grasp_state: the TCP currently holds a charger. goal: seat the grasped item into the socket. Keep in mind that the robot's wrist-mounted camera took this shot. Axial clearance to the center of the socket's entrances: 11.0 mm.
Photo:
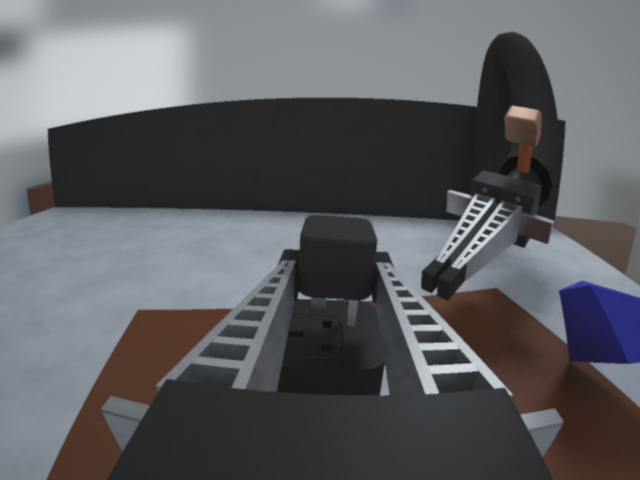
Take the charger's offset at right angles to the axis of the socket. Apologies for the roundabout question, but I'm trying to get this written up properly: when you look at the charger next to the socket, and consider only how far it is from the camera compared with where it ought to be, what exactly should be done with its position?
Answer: Move it closer to the camera
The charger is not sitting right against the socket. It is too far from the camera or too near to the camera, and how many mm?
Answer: Too far from the camera, by 5.6 mm.
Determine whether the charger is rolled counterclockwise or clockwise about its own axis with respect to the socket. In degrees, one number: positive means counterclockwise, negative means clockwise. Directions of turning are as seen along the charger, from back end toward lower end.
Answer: 0
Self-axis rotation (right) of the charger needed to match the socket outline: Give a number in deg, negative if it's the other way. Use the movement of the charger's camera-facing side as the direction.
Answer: 0
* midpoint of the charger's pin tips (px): (332, 311)
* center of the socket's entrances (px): (308, 334)
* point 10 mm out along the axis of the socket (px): (308, 318)
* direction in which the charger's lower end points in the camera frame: [-0.05, 0.95, 0.32]
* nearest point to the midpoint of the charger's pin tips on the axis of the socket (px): (308, 316)
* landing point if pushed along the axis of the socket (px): (331, 328)
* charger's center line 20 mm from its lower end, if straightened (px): (333, 277)
